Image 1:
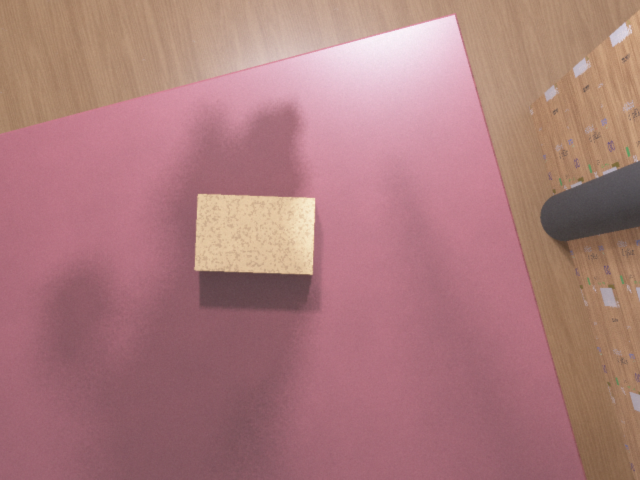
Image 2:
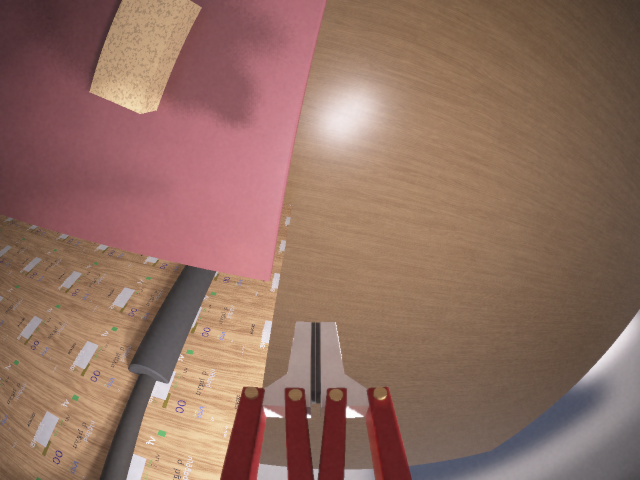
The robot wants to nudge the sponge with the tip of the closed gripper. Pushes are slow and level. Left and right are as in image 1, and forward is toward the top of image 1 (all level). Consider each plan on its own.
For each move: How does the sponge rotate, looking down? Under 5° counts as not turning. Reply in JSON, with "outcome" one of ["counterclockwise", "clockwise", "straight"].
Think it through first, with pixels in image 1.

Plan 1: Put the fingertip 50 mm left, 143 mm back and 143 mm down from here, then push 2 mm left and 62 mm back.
Center of mass: (256, 235)
Path: (272, 161) to (270, 229)
Looking along the push, its line passes 13 mm left of the center of mass.
Pushing on the left turns it clockwise.
Answer: {"outcome": "clockwise"}

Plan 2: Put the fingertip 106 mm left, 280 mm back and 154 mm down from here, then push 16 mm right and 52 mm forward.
Center of mass: (256, 235)
Path: (211, 312) to (229, 255)
Looking along the push, its line passes 18 mm left of the center of mass.
Pushing on the left turns it clockwise.
Answer: {"outcome": "clockwise"}

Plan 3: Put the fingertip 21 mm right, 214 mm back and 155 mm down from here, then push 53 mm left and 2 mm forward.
Center of mass: (256, 235)
Path: (350, 239) to (292, 237)
Looking along the push, its line passes 1 mm left of the center of mass.
That leaves almost no lever to turn it.
Answer: {"outcome": "straight"}

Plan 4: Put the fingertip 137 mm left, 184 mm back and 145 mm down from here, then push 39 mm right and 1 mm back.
Center of mass: (256, 235)
Path: (177, 205) to (219, 207)
Looking along the push, its line passes 24 mm left of the center of mass.
Pushing on the left turns it clockwise.
Answer: {"outcome": "clockwise"}

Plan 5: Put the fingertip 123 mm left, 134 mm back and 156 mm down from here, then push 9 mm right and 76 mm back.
Center of mass: (256, 235)
Path: (194, 152) to (202, 235)
Looking along the push, its line passes 49 mm right of the center of mass.
Pushing on the right turns it counterclockwise.
Answer: {"outcome": "counterclockwise"}

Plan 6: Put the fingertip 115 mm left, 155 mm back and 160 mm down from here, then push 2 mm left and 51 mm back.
Center of mass: (256, 235)
Path: (203, 176) to (201, 232)
Looking along the push, its line passes 51 mm right of the center of mass.
Pushing on the right turns it counterclockwise.
Answer: {"outcome": "counterclockwise"}

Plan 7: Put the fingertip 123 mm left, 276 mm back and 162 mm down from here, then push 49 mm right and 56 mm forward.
Center of mass: (256, 235)
Path: (194, 307) to (247, 245)
The line of the push goes through the center of mass.
The fingertip meets that side 39° from head-on, so it slides along it, and the force ends up left of the center of mass.
That turns it clockwise.
Answer: {"outcome": "clockwise"}

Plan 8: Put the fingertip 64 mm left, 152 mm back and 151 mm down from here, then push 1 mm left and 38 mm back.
Center of mass: (256, 235)
Path: (258, 171) to (256, 213)
The line of the push goes through the center of mass.
That leaves almost no lever to turn it.
Answer: {"outcome": "straight"}
